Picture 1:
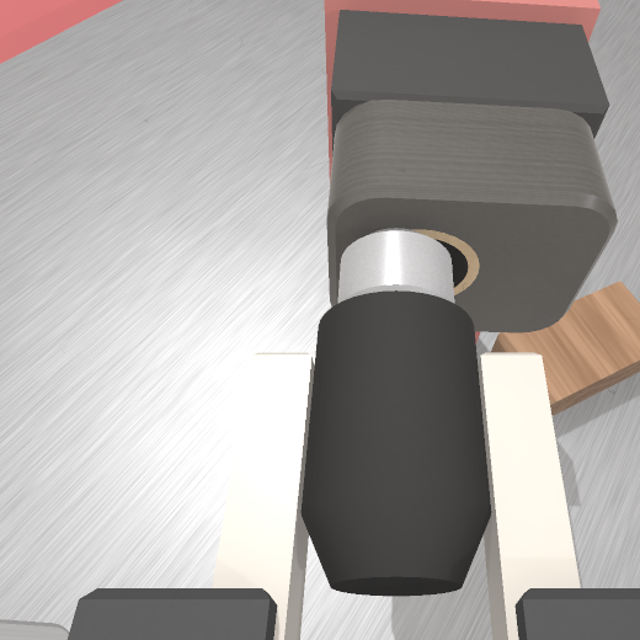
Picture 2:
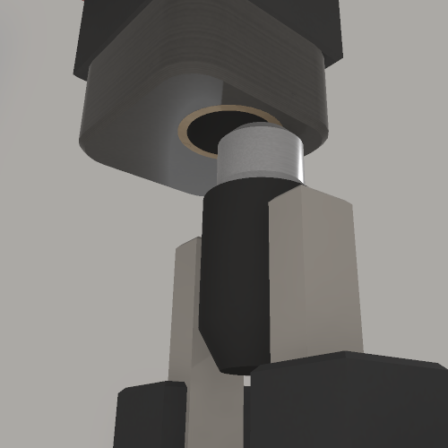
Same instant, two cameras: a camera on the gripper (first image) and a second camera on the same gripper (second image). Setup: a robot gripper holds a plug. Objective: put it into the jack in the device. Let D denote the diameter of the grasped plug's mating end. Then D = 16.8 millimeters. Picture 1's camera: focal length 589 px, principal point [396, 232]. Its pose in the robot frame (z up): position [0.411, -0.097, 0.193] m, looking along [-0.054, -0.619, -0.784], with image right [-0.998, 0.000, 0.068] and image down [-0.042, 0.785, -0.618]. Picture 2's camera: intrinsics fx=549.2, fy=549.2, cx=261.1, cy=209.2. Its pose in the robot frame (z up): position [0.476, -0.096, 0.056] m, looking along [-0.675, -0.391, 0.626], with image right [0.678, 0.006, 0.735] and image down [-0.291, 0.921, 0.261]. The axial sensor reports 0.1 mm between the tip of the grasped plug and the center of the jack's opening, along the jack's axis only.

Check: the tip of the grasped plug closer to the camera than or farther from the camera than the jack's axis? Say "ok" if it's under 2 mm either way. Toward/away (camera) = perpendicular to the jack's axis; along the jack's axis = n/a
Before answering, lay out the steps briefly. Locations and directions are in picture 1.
Picture 1: tip at [396, 251], jack at [414, 269]
Picture 2: tip at [260, 137], jack at [231, 134]
Let g be the gap along the axis, d the offset away from picture 1's camera, and s the offset to the right in picture 1
s ≈ -2.8 mm
In picture 1 it looks -2.8 mm out along the axis: 0.82 g + 0.57 d + 0.01 s = -2.8
In picture 2 it looks 0.4 mm out along the axis: 0.86 g - 0.29 d + 0.42 s = 0.4
Solving: g = 0.1 mm, d = -5.0 mm
=> closer
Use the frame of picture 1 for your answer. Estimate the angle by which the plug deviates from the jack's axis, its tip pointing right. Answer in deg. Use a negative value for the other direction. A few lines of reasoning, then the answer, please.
Tip at [396, 251]
30 mm back along its center line: [396, 449]
If it were straight, that would be at [396, 449]
The difference has a component of 0.0 px right
At about 8.18 px/mm, that's 0.0 / 8.18 = 0.0 mm
Its tail end leans asin(0.0 / 30) = 0° that way
=> 0
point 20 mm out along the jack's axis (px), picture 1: [416, 387]
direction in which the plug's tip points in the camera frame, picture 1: [0.00, -0.79, 0.62]
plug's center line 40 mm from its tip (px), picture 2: [261, 343]
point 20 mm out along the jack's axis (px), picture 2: [229, 230]
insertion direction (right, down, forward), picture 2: [-0.01, -0.92, 0.39]
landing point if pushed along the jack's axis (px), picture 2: [260, 137]
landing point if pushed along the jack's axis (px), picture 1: [396, 250]
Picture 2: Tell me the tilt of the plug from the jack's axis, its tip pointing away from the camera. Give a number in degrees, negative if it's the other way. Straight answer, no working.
0
